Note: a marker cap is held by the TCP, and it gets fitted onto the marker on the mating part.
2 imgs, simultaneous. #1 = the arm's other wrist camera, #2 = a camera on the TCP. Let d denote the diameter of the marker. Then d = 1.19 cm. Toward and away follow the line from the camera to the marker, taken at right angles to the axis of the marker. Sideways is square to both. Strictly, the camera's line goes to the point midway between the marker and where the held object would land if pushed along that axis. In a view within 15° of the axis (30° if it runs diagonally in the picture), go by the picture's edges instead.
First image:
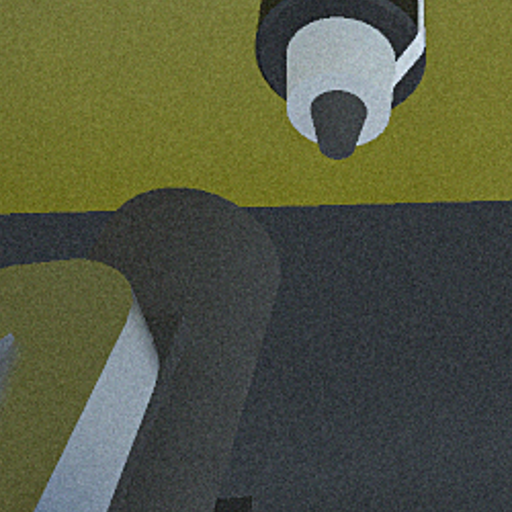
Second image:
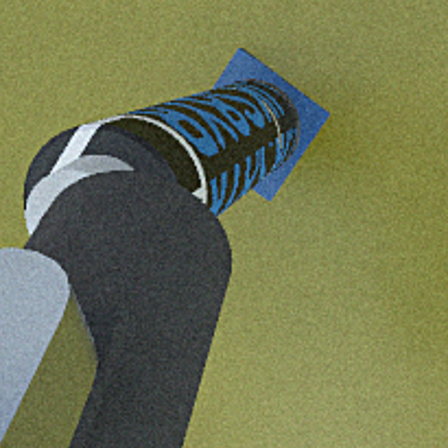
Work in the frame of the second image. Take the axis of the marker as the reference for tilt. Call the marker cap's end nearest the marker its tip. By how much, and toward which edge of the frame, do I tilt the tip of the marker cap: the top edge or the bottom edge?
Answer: 18.4° toward the bottom edge

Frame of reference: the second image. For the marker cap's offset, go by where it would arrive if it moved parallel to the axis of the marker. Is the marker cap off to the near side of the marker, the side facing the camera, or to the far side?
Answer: near
